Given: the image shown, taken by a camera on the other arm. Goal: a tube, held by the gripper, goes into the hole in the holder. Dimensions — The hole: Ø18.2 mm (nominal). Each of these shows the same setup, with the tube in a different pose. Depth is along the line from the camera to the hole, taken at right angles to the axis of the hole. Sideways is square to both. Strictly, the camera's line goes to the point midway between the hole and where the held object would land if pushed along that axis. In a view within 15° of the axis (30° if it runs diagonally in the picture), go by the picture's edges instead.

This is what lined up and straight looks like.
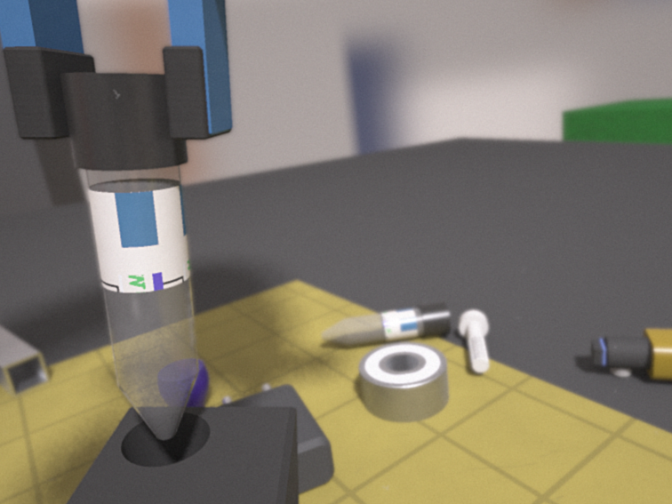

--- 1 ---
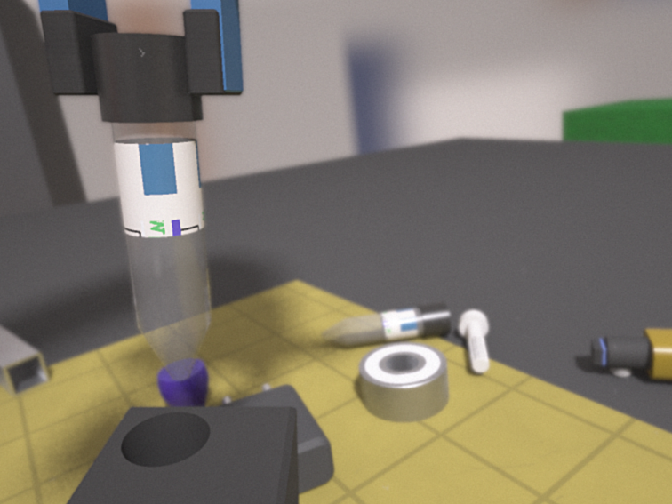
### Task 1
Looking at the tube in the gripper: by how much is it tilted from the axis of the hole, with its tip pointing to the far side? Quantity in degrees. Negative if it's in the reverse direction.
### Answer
0
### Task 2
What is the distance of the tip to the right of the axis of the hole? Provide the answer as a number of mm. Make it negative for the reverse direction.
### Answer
+4.5
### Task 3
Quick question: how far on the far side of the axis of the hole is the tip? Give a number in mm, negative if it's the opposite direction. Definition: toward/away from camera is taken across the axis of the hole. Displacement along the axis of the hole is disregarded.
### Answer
+11.0
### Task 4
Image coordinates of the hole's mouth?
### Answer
[166, 437]
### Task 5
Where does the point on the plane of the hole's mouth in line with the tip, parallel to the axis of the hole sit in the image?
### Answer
[184, 405]
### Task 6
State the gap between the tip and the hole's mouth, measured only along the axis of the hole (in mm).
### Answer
7.8 mm

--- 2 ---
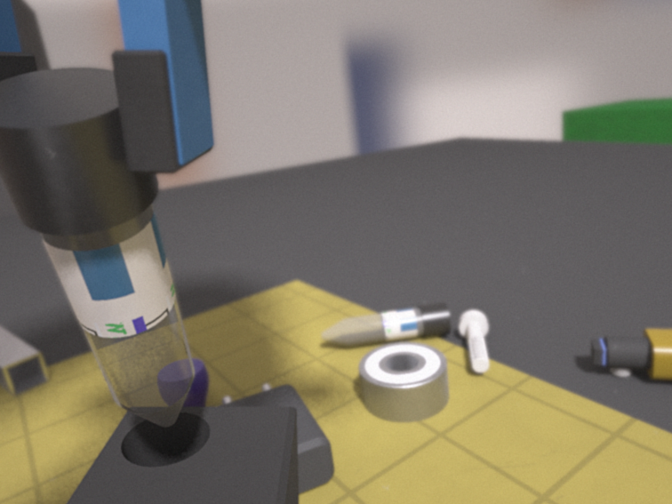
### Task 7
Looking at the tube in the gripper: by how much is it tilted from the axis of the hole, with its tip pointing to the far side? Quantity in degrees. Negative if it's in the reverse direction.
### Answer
+21
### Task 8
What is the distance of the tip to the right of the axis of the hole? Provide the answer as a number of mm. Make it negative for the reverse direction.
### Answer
+0.6
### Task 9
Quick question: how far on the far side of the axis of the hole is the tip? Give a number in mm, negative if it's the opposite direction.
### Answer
+2.1
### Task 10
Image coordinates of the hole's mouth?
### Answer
[166, 437]
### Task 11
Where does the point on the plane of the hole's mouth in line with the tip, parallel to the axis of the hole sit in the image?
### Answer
[168, 431]
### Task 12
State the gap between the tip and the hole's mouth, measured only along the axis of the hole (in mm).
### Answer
3.1 mm
